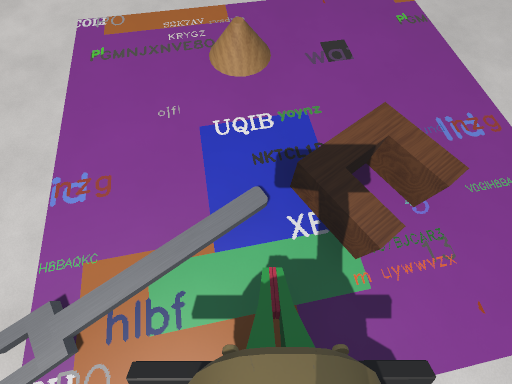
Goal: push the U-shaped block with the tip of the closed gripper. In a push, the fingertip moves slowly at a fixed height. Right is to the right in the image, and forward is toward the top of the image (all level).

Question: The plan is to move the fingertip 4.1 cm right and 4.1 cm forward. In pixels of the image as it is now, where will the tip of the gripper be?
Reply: (337, 199)

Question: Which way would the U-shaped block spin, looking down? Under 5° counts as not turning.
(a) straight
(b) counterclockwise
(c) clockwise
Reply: a

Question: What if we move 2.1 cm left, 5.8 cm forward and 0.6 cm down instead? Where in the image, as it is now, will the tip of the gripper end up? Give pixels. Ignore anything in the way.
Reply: (236, 178)

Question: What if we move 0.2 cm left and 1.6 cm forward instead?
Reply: (267, 240)

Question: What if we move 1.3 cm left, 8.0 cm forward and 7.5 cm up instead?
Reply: (247, 32)

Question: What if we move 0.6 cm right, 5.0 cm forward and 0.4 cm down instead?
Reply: (279, 188)

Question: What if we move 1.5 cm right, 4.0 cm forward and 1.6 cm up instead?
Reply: (299, 189)

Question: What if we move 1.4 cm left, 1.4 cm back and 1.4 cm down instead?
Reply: (245, 299)
